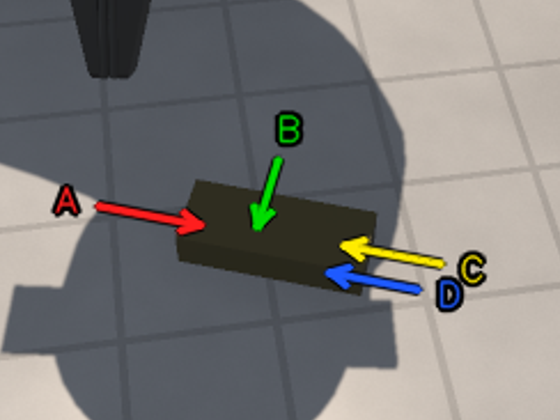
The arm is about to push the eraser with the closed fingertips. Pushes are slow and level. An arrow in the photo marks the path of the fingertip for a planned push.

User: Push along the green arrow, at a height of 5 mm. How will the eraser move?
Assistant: It slides, and turns counterclockwise by about 20° (seen from above).
